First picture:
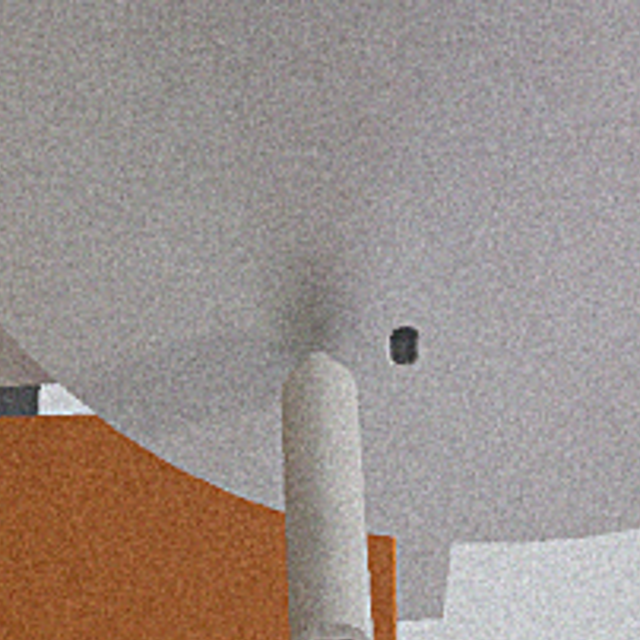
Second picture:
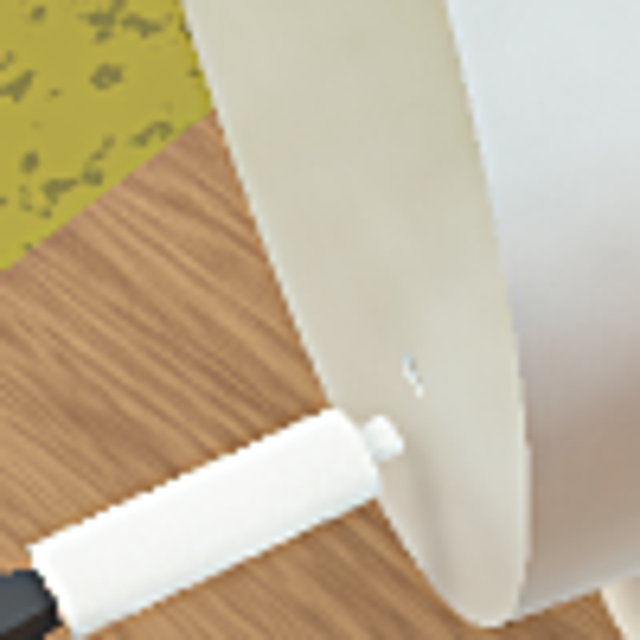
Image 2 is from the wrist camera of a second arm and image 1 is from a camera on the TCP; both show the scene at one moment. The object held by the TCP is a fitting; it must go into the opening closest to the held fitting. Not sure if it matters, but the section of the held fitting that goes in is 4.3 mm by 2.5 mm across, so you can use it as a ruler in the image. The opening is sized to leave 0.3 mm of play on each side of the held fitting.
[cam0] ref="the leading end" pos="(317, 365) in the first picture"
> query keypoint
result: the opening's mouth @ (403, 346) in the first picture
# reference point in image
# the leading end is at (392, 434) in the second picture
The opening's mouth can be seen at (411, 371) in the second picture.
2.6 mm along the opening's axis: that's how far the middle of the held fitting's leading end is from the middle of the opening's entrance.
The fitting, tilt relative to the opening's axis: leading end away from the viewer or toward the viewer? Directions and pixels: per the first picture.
Toward
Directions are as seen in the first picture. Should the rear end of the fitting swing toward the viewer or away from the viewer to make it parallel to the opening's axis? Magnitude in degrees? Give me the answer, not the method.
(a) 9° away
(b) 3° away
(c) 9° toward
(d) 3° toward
c
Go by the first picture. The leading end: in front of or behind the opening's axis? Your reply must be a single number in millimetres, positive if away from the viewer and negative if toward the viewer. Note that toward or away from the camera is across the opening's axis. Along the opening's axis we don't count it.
0.0
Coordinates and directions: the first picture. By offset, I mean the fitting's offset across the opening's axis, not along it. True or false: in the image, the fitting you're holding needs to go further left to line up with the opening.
False
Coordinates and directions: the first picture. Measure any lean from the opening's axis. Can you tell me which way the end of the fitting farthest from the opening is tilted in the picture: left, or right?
Right
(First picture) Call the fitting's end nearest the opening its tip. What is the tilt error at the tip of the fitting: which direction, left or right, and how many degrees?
Left, 3°
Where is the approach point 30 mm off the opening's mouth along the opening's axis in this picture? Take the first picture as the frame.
(409, 522)
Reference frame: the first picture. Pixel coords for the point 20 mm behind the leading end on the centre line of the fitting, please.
(323, 500)
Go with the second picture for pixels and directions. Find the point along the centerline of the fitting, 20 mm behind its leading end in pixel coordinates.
(229, 510)
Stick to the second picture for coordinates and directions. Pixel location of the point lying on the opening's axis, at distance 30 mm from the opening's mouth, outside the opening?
(137, 464)
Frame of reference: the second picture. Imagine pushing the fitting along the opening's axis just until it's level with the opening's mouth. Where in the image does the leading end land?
(415, 426)
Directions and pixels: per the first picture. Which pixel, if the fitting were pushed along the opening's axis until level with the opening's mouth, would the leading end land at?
(317, 351)
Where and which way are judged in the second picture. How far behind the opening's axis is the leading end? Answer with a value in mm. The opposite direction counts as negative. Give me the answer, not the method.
8.2
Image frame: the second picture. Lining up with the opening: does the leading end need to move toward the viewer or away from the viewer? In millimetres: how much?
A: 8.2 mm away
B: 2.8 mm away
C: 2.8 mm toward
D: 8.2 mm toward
D
